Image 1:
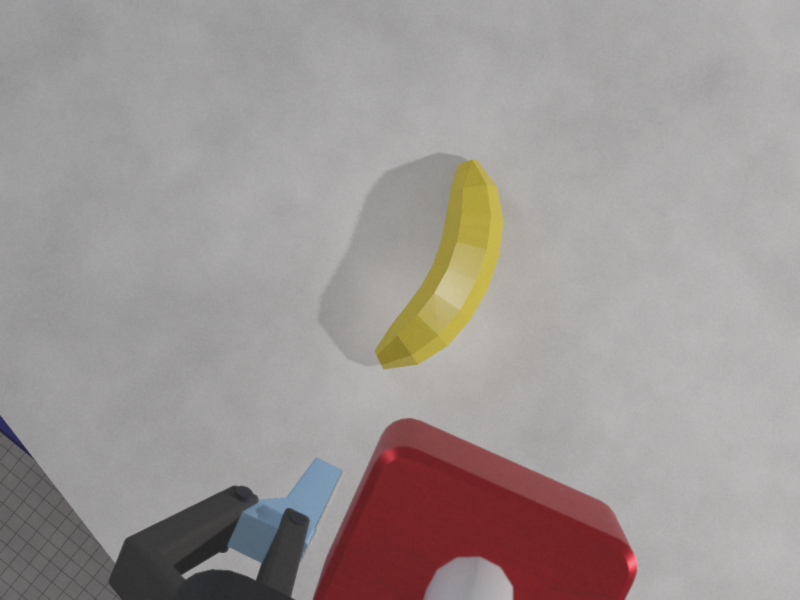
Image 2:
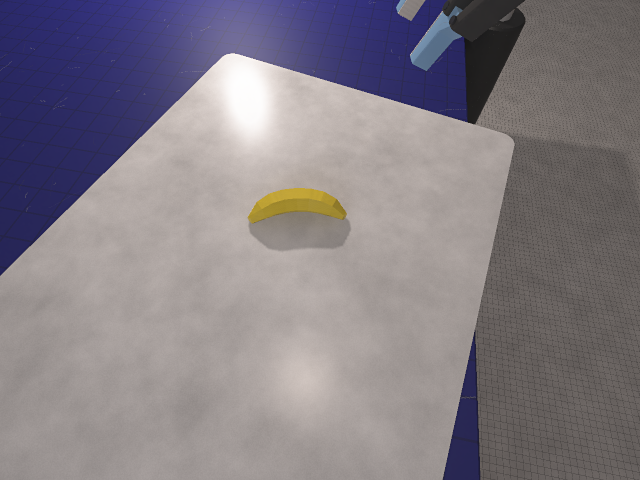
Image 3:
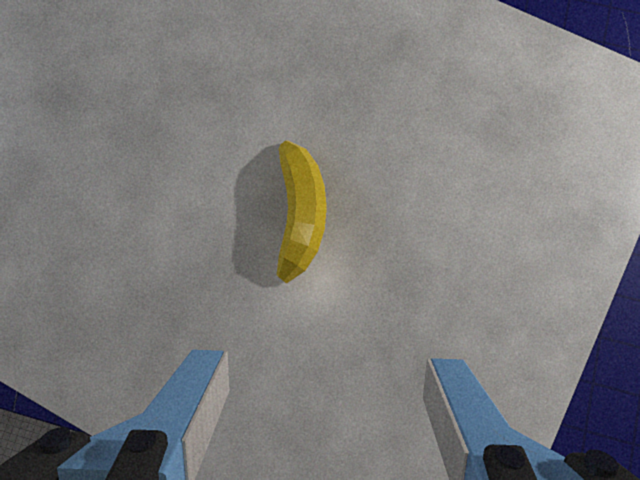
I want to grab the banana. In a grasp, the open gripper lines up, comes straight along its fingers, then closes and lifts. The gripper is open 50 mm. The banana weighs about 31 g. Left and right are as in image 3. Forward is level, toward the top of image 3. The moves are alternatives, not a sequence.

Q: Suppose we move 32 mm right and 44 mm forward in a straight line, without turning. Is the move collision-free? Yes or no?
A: Yes

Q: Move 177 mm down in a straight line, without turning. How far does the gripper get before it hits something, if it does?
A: About 166 mm

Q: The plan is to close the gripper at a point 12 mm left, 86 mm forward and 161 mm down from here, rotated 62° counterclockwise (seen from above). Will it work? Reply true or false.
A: false

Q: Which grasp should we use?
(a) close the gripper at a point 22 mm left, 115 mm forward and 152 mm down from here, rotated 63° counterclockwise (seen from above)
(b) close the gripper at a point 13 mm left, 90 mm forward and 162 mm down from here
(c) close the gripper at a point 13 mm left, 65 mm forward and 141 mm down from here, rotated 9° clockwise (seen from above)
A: (b)

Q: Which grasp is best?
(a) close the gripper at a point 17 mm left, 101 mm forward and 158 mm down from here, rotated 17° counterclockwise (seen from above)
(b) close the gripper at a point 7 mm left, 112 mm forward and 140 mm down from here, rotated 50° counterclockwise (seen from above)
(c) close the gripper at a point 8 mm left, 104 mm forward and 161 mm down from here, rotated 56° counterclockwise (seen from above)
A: (a)

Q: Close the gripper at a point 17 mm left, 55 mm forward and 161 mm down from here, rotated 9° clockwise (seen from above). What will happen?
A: It's held firmly, and lifts cleanly.

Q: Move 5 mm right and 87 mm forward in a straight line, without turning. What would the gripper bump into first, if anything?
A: Nothing

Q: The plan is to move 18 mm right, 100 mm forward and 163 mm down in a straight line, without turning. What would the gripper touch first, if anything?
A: The banana

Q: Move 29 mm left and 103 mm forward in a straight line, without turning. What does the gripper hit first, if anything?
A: Nothing
